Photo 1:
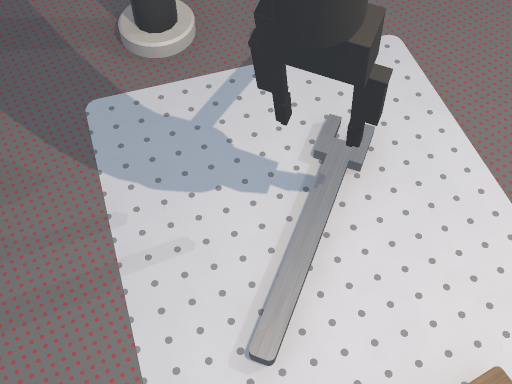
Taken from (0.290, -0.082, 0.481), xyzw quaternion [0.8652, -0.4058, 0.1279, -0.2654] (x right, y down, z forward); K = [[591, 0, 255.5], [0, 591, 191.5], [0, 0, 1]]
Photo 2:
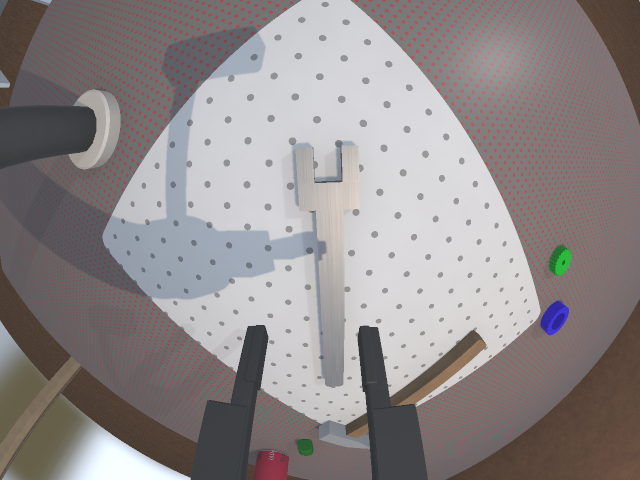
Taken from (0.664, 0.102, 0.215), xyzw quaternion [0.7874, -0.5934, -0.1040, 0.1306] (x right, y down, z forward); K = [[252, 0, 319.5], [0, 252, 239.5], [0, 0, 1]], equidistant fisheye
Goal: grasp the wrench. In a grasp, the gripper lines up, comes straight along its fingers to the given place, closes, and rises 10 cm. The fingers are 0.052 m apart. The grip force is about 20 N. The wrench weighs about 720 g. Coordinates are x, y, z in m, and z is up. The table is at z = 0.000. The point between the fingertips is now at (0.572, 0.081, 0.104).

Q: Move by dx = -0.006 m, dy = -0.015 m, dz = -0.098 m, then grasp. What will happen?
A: It's held firmly, and lifts cleanly.

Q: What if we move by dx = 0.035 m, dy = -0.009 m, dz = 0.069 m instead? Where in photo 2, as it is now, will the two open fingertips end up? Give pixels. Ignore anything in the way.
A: (275, 401) and (450, 389)

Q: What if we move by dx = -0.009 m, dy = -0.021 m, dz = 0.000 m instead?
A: (299, 350) and (385, 348)
